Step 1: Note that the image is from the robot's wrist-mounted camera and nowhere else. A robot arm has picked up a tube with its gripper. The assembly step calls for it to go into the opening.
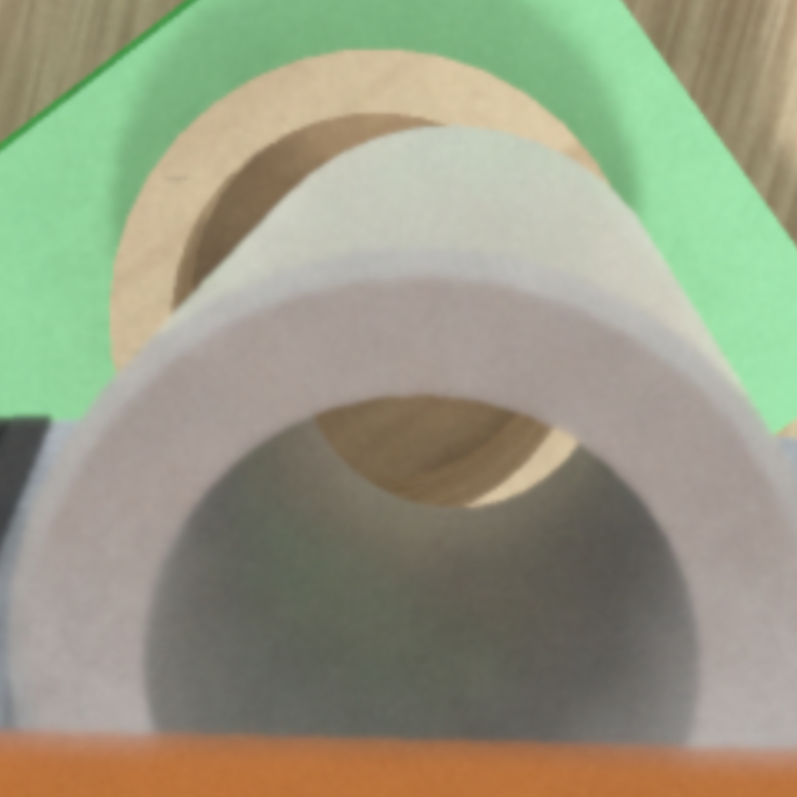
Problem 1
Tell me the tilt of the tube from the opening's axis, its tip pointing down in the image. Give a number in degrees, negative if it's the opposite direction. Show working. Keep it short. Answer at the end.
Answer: Tip at [452, 358]
50 mm back along its center line: [434, 544]
If it were straight, that would be at [500, 487]
The difference has a component of 57.6 px down in the image
At about 23.73 px/mm, that's 57.6 / 23.73 = 2.4 mm
Its tail end leans asin(2.4 / 50) = 3° that way, so its tip points up in the image
Final answer: -3

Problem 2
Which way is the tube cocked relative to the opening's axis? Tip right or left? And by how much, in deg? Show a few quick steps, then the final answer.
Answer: Tip at [452, 358]
50 mm back along its center line: [434, 544]
If it were straight, that would be at [500, 487]
The difference has a component of 66.5 px left
At about 24.07 px/mm, that's 66.5 / 24.07 = 2.8 mm
Its tail end leans asin(2.8 / 50) = 3° that way, so its tip points right
Final answer: right, 3 deg

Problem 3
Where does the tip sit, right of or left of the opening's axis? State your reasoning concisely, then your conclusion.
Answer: Tip at [452, 358], opening at [378, 322]
Gap along the axis ≈ 32.2 mm
Pushed straight in, it lands at [436, 312]
Its miss has a component of 57.4 px right
Scale that way ≈ 13.24 px/mm
Offset = 57.4 / 13.24 = 4.3 mm
Final answer: right

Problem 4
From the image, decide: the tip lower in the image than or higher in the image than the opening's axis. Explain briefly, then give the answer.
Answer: Tip at [452, 358], opening at [378, 322]
Gap along the axis ≈ 32.2 mm
Pushed straight in, it lands at [436, 312]
Its miss has a component of 9.5 px up in the image
Scale that way ≈ 13.24 px/mm
Offset = 9.5 / 13.24 = 0.7 mm
Final answer: higher

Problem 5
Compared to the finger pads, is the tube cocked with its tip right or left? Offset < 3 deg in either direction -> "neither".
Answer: neither
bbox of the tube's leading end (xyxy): [224, 125, 682, 580]
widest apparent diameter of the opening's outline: 413 px
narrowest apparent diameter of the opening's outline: 409 px
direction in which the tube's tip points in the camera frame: [0.01, -0.23, 0.97]
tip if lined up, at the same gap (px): [383, 370]
